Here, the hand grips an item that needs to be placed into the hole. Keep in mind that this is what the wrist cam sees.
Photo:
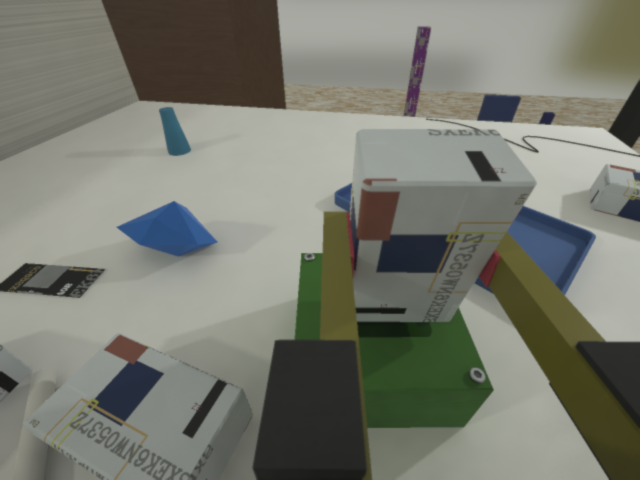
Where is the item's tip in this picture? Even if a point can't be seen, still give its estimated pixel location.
(394, 293)
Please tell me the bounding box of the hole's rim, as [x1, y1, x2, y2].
[327, 283, 434, 337]
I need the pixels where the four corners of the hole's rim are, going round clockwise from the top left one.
(327, 284), (417, 283), (434, 337), (328, 337)
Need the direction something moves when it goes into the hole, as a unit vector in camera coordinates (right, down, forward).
[0.01, 0.77, 0.64]
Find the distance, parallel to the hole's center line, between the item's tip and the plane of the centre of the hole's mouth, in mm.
10.7 mm
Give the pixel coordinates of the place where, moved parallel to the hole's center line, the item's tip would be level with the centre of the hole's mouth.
(391, 306)
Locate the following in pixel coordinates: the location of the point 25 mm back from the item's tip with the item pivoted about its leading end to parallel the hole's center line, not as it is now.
(402, 258)
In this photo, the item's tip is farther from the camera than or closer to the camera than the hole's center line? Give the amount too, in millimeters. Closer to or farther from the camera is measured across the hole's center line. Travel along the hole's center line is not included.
3.4 mm farther
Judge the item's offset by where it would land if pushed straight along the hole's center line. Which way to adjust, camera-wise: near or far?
Near.
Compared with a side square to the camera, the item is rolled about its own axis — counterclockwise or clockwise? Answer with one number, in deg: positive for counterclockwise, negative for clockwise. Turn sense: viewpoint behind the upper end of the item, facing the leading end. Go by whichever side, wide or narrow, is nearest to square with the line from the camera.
22
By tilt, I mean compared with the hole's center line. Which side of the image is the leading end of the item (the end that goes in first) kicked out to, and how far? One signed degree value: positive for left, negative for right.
2°
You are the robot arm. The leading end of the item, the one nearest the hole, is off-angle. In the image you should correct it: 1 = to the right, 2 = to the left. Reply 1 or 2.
1
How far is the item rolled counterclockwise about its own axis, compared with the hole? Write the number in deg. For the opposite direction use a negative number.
-1
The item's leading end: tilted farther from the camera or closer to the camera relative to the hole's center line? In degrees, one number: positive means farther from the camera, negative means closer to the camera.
7
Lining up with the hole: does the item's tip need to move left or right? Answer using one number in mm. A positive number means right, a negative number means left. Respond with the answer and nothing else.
-7.5
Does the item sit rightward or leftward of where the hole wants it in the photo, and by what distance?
Rightward, 7.5 mm
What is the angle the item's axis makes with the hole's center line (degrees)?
7
